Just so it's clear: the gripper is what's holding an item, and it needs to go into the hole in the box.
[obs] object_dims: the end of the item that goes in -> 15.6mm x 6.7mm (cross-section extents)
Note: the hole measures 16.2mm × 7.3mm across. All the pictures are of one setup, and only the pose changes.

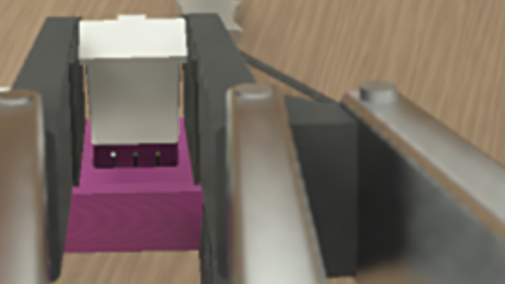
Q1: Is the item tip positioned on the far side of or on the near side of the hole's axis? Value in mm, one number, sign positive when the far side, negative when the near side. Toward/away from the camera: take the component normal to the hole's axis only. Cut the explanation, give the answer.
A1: 0.0
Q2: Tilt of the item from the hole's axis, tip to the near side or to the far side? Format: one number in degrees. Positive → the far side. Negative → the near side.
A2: 0
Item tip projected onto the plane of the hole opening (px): (135, 150)
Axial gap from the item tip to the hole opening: 8.3 mm

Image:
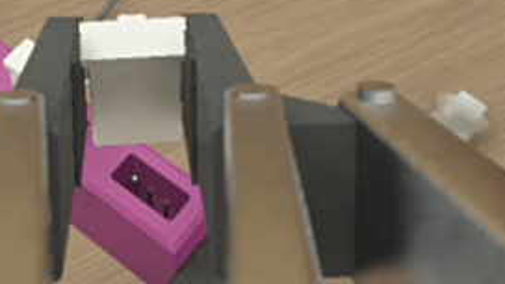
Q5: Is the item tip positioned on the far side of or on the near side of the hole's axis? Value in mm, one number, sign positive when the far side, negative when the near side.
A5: -3.4
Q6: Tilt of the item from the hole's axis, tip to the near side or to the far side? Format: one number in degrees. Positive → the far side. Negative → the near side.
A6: 0
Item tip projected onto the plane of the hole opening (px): (137, 201)
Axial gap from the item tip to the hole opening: 29.8 mm

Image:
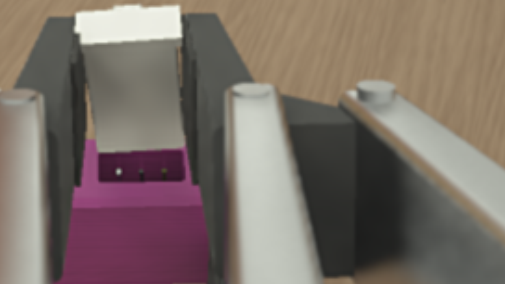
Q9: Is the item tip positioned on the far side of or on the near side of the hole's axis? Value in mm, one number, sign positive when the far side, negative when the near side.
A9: -0.3
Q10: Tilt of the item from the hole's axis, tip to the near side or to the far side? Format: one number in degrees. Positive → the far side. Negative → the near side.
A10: 0
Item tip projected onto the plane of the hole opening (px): (141, 167)
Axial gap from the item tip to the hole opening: 9.0 mm

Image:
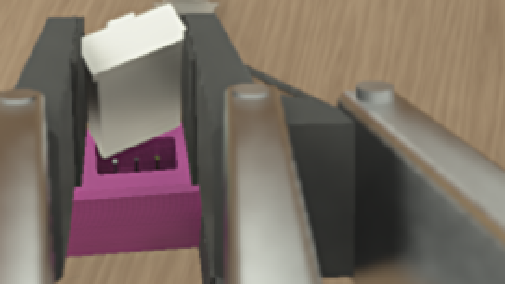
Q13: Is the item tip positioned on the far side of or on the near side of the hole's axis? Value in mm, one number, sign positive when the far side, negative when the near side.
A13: -4.4
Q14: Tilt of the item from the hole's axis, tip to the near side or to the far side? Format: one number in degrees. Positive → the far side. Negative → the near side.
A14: 0
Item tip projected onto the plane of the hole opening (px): (136, 175)
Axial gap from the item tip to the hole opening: 18.5 mm

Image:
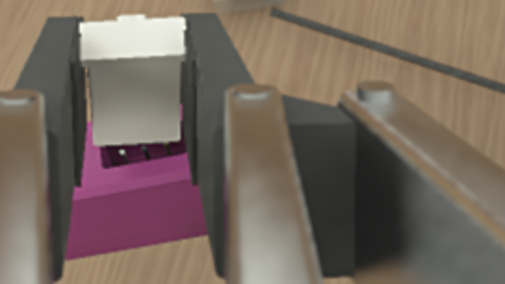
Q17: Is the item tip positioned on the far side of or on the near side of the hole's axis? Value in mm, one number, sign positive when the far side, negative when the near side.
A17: 0.2
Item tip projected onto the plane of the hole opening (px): (142, 142)
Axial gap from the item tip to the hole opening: 6.0 mm

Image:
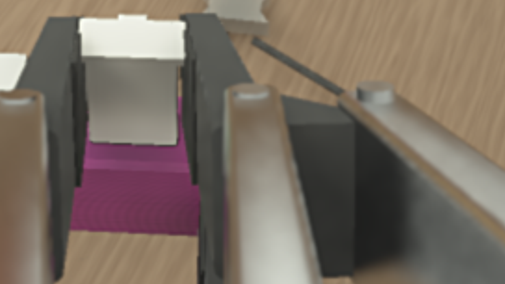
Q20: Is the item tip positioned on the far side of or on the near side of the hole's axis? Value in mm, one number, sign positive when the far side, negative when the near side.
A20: -0.2
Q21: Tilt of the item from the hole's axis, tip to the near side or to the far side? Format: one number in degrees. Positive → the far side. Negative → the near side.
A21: 0
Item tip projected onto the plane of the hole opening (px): (134, 128)
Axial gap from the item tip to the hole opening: 0.2 mm

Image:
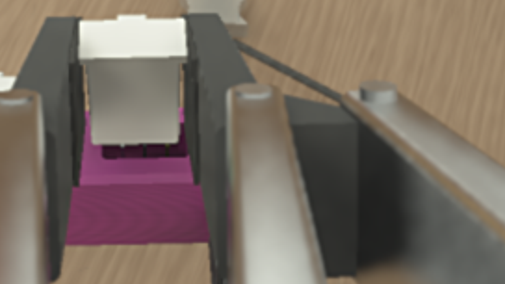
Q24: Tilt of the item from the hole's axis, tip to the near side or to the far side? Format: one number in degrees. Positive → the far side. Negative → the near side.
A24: 0
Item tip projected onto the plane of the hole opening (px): (135, 140)
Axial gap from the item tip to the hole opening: 4.8 mm

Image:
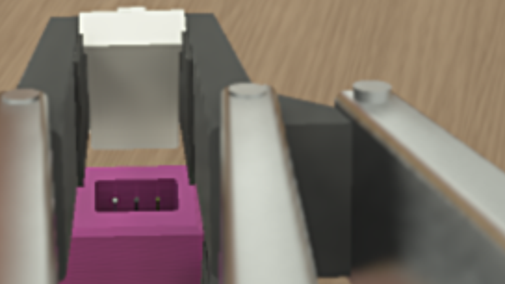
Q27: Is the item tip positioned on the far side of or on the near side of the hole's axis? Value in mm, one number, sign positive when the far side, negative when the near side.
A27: 0.0
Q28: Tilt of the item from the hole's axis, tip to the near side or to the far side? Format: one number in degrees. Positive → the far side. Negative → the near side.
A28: 0
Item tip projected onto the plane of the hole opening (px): (136, 195)
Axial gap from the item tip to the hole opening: 19.4 mm
